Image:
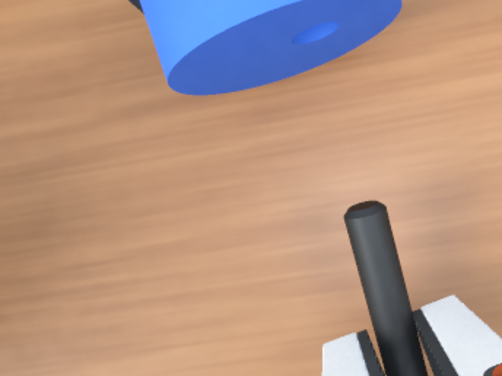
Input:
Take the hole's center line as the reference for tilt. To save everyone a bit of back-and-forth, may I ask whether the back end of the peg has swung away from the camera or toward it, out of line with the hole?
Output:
Away
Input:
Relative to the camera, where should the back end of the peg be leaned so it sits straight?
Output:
Toward the camera
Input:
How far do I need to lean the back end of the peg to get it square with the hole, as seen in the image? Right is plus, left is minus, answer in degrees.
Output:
4°
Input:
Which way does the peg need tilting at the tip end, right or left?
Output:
Left
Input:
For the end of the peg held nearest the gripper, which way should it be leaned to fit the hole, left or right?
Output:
right
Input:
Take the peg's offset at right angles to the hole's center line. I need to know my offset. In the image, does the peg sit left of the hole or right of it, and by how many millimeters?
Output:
Left of it, 1.4 mm
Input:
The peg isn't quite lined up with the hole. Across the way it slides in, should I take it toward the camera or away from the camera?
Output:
toward
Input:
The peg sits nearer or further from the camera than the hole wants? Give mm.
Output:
Further, 5.7 mm.
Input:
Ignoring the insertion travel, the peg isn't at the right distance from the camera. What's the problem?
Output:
It's too far from the camera.
